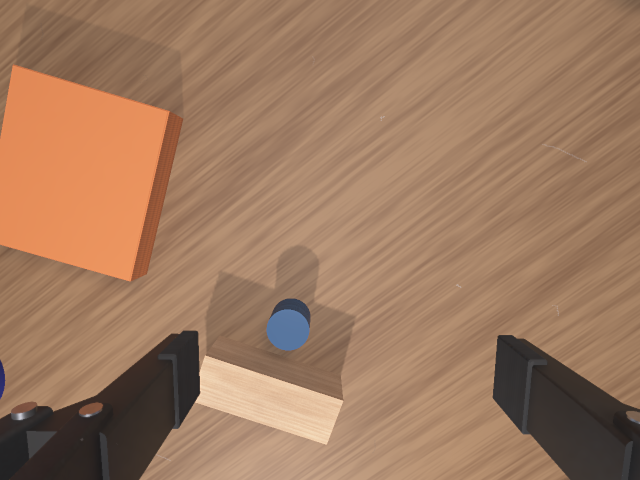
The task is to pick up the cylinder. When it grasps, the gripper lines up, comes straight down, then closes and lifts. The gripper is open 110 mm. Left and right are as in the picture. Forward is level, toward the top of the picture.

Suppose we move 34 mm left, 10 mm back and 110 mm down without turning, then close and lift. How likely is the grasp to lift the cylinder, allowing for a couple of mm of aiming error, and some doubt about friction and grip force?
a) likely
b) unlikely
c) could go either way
a

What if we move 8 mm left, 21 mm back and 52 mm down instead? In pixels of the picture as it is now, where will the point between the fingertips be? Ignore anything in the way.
(325, 355)

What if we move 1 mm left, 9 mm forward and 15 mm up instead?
(346, 362)
